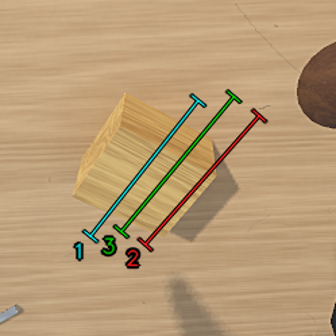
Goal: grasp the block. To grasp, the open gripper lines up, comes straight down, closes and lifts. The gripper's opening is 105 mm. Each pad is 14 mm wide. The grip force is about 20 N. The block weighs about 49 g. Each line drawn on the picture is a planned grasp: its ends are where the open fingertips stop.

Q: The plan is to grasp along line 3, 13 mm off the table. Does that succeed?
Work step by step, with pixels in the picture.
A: Open fingertips: (121, 231) and (233, 96)
Way in: clear.
The fingers overlap it by 19 mm from their tips.
Width at the pads: 48 mm
Once gripped, the pads press on it head-on.
Weight: about 49 g
Center of mass: (144, 166), 14 mm horizontally from the middle of where it's gripped
The pads can hold that.
Answer: Yes
